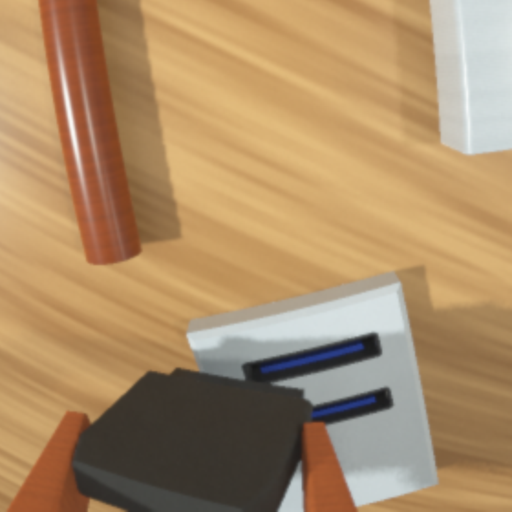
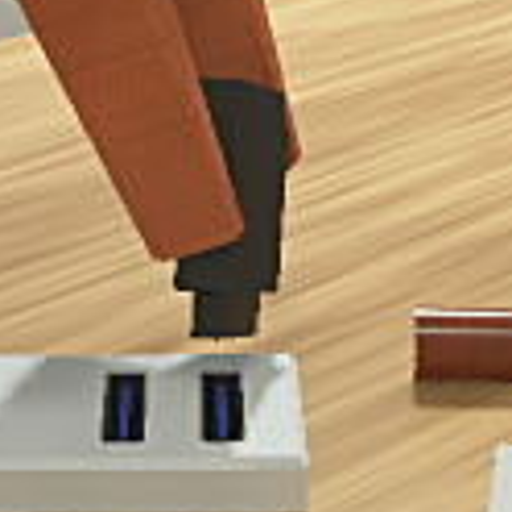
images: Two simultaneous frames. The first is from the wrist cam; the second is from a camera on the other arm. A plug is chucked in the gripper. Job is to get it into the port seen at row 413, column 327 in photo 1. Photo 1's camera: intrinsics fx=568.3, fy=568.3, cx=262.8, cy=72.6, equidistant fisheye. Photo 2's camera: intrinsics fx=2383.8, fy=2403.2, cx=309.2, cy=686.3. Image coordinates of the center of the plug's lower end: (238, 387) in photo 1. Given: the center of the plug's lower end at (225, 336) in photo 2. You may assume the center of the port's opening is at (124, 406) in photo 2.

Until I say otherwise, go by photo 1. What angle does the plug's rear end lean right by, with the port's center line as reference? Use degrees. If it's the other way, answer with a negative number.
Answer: -17
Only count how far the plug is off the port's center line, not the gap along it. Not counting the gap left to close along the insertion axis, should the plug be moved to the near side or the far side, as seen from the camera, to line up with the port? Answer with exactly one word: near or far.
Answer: far
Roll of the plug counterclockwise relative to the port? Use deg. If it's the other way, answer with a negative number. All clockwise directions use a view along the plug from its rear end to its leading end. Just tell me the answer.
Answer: -14
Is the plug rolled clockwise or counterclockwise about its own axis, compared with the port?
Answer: clockwise
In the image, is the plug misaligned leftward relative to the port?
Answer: Yes
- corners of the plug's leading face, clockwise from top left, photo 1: (176, 366), (304, 388), (304, 406), (177, 383)
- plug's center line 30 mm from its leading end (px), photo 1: (172, 479)
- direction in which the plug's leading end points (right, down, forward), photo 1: [0.30, -0.02, 0.95]
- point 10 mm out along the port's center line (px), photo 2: (122, 339)
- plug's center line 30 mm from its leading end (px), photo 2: (238, 129)
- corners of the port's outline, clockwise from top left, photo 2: (111, 374), (142, 374), (139, 440), (105, 441)
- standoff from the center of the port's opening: 5.2 mm
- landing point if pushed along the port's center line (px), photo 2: (225, 370)
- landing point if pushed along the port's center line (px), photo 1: (239, 373)
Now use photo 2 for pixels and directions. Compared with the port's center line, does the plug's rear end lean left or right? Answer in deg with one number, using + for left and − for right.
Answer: -4
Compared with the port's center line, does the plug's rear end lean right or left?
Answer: right
